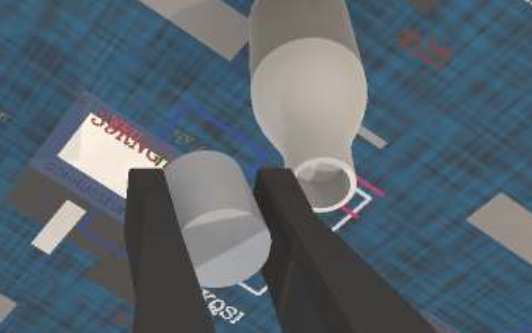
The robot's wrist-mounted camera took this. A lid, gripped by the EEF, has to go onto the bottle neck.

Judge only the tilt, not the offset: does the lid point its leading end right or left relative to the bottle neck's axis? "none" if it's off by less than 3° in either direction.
left

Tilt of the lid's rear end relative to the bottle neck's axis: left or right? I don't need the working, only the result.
right

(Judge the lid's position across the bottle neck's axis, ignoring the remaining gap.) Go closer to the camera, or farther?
Farther.

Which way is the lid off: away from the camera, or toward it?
toward

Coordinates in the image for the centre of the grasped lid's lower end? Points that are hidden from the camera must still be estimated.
[199, 188]

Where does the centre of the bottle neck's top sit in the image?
[321, 186]

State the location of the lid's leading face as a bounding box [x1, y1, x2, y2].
[155, 149, 244, 224]

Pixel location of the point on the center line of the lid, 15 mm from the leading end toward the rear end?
[211, 221]

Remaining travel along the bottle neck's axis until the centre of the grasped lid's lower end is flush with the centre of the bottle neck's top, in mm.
11 mm

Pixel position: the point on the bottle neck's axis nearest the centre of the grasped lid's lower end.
[325, 210]

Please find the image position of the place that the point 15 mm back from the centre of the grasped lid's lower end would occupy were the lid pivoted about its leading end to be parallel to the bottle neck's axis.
[197, 222]

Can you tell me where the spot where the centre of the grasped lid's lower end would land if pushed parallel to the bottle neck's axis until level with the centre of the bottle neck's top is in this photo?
[201, 165]
